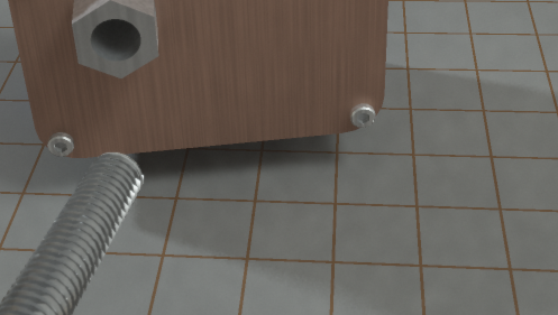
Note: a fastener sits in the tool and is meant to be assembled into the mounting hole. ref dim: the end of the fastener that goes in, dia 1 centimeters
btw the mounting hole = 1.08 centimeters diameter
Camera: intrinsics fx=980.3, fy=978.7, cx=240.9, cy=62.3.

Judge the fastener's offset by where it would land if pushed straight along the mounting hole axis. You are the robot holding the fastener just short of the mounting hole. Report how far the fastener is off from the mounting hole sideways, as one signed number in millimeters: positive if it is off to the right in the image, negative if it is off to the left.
+1.0 mm
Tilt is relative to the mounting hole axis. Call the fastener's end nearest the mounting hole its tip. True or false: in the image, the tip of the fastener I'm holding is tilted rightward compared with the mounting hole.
True
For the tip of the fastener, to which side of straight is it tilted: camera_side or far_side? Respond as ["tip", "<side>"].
["tip", "far_side"]
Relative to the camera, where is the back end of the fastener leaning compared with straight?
Toward the camera
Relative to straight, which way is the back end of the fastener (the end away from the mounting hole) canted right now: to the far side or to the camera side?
Camera side
